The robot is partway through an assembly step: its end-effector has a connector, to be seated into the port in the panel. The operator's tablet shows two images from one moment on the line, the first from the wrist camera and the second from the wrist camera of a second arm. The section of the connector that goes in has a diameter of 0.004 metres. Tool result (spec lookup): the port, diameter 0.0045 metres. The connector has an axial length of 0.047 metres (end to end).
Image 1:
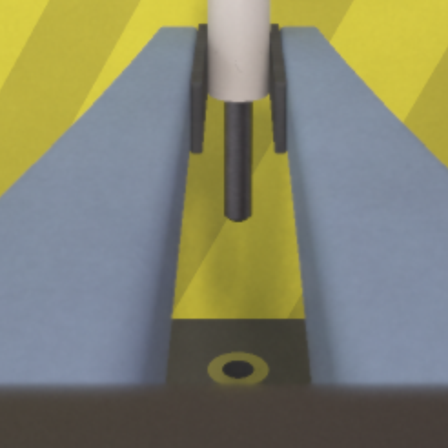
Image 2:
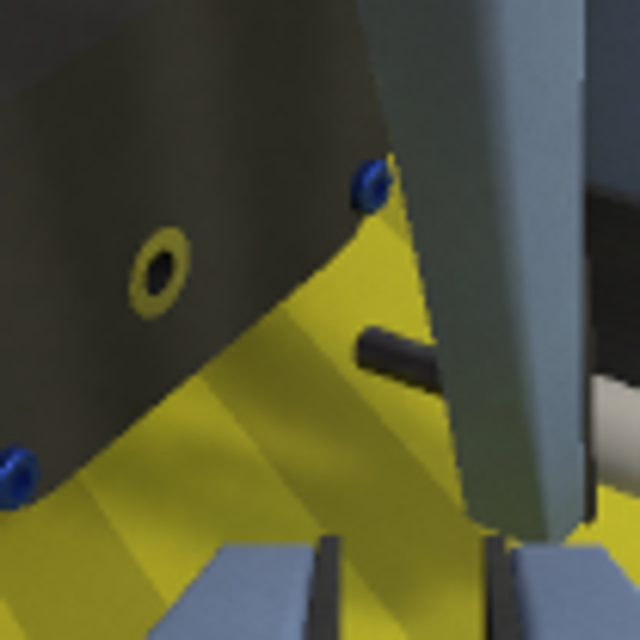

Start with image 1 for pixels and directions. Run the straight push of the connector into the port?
Yes. It's lined up and straight, so push it straight in.
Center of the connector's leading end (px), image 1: (238, 217)
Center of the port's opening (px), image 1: (238, 369)
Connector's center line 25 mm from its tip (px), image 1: (238, 41)
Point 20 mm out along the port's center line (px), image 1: (238, 234)
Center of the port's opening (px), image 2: (159, 272)
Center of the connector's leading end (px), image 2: (361, 345)
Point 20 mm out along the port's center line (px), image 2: (339, 336)
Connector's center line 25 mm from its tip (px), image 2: (610, 434)
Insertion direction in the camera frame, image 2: [-0.84, -0.26, 0.48]
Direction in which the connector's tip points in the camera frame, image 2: [-0.83, -0.27, 0.48]
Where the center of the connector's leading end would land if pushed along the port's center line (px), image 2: (159, 273)
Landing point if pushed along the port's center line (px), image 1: (238, 368)
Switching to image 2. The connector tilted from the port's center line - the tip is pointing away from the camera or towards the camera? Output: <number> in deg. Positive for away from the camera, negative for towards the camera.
0
